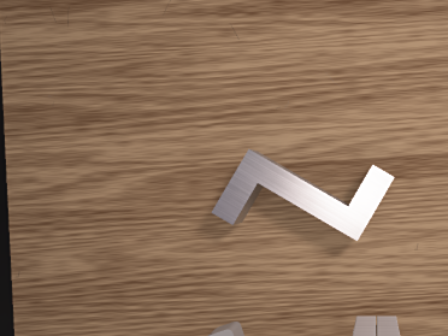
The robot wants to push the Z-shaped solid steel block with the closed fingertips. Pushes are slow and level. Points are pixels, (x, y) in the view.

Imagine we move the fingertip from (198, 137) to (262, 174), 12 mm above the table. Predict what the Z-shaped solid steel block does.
It slides along with almost no turn.
